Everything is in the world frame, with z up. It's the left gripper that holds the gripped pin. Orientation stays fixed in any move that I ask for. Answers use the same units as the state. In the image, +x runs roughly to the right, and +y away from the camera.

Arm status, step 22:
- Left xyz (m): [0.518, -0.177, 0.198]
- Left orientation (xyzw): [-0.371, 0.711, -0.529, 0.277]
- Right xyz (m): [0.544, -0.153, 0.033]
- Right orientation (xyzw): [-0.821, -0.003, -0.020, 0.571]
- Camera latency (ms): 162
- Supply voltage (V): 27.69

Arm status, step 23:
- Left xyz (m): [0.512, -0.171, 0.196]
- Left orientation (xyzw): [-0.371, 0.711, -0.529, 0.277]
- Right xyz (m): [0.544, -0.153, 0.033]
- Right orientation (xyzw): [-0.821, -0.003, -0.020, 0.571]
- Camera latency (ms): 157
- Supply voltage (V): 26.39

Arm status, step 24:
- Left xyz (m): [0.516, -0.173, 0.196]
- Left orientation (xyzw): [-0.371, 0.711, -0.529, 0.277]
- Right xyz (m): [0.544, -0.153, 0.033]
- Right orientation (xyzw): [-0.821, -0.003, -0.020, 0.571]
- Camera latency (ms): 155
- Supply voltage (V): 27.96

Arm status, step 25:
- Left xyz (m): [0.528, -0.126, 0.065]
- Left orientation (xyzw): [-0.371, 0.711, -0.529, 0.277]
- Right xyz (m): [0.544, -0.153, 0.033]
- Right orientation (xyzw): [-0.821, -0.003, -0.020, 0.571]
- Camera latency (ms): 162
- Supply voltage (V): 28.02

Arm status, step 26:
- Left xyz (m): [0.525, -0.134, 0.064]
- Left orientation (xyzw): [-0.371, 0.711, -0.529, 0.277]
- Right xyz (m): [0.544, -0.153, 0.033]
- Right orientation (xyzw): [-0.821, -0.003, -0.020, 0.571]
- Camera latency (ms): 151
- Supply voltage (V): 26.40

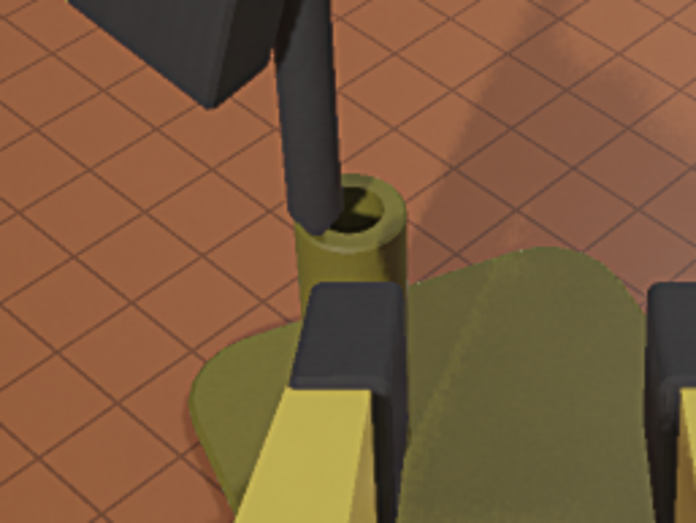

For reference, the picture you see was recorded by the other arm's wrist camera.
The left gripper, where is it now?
[0.525, -0.134, 0.064]
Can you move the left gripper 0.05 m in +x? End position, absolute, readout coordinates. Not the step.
[0.575, -0.134, 0.064]
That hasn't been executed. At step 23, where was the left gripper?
[0.512, -0.171, 0.196]
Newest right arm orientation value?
[-0.821, -0.003, -0.020, 0.571]
